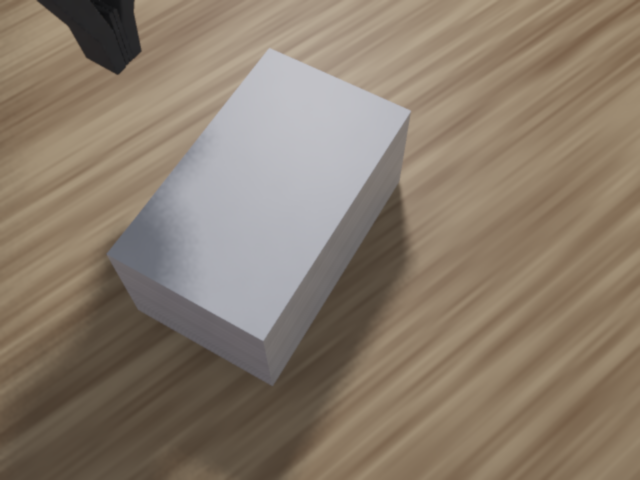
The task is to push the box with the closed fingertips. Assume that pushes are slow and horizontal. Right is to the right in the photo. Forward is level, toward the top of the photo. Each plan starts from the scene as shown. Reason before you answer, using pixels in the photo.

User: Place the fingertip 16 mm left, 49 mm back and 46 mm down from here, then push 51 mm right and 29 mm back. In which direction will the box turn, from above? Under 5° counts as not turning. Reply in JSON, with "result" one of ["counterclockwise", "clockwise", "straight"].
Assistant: Center of mass: [270, 213]
Path: [87, 234] to [213, 303]
Looking along the push, its line passes 38 mm right of the center of mass.
Pushing on the right turns it counterclockwise.
Answer: {"result": "counterclockwise"}

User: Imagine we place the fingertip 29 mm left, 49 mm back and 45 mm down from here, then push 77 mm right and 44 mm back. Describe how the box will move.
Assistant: Center of mass: [270, 213]
Path: [52, 230] to [245, 337]
Looking along the push, its line passes 44 mm right of the center of mass.
Pushing on the right turns it counterclockwise.
Answer: It slides, and turns counterclockwise by about 40° (seen from above).

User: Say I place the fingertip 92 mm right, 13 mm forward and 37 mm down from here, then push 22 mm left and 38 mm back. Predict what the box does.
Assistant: Center of mass: [270, 213]
Path: [360, 89] to [307, 165]
Looking along the push, its line passes 1 mm left of the center of mass.
That leaves almost no lever to turn it.
Answer: It slides along with almost no turn.
